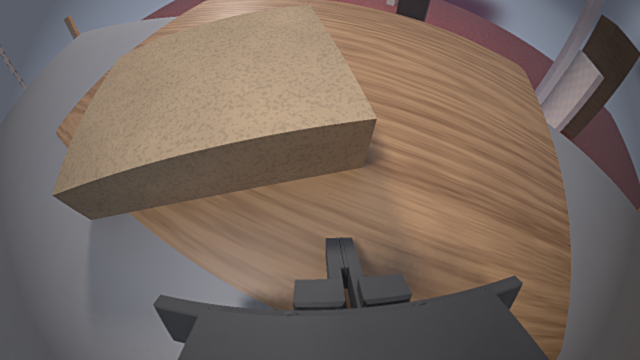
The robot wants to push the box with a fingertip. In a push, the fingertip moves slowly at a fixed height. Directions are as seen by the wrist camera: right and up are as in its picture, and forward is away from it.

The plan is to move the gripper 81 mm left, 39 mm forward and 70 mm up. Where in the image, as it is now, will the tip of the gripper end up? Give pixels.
[213, 122]

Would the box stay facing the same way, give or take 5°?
Yes.
